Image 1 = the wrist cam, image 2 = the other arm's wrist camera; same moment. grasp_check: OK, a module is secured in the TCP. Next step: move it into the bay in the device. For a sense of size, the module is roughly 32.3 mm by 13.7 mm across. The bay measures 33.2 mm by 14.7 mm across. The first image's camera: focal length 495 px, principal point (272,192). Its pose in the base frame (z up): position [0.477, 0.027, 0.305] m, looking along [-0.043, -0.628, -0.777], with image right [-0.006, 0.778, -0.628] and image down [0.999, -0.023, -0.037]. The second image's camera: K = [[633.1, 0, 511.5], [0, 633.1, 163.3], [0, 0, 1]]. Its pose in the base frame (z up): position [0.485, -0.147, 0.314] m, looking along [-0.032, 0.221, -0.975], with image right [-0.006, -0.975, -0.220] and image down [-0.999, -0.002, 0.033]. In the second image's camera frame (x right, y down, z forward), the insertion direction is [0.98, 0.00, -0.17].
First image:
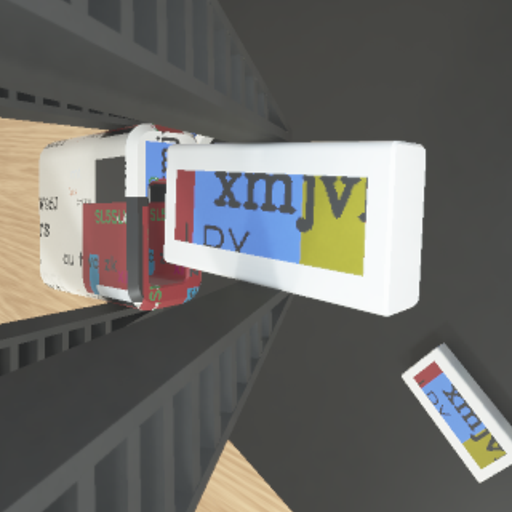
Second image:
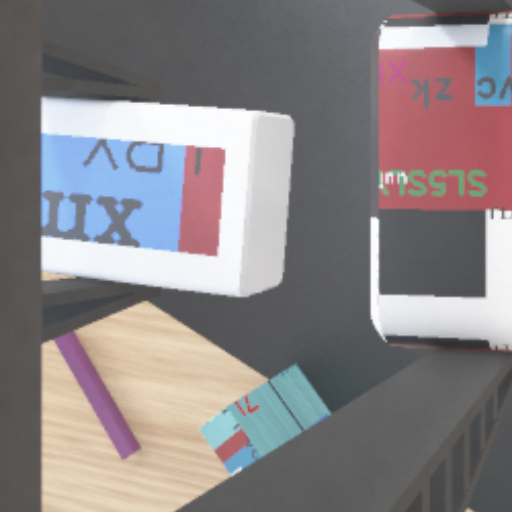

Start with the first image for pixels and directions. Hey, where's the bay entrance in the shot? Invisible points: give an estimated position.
(169,232)
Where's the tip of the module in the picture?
(184,203)
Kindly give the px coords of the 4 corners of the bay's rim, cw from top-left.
(149,180), (186,181), (187,281), (150,287)
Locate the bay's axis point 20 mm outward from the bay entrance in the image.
(210,234)
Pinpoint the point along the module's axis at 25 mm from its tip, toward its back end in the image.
(247,210)
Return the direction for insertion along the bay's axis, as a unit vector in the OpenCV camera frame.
[-0.75, 0.02, 0.66]
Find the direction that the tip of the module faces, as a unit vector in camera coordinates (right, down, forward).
[-0.74, -0.05, 0.67]
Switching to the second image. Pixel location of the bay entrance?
(394,151)
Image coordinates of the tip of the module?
(270,202)
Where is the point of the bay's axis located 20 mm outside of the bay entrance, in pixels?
(296,151)
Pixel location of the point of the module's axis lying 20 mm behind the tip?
(171,193)
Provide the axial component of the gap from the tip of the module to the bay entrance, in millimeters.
19.8
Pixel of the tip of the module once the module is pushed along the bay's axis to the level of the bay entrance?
(375,204)
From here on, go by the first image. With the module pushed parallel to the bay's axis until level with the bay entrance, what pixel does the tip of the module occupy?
(143,203)
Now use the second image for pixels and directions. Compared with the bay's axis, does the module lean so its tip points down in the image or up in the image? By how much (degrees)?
4.5 deg down
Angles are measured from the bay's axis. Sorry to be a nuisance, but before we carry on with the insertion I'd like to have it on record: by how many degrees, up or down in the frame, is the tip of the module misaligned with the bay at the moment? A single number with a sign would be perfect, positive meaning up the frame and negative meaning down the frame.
-4.5°
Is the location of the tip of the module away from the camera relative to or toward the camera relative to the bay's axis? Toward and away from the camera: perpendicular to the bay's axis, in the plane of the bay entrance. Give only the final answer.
toward
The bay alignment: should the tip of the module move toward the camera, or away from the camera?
away
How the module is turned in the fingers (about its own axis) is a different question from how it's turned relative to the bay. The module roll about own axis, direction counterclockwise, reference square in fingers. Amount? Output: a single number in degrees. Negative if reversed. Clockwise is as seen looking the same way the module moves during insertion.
0.0
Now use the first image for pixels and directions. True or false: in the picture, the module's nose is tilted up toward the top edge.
True
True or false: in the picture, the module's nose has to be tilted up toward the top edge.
False
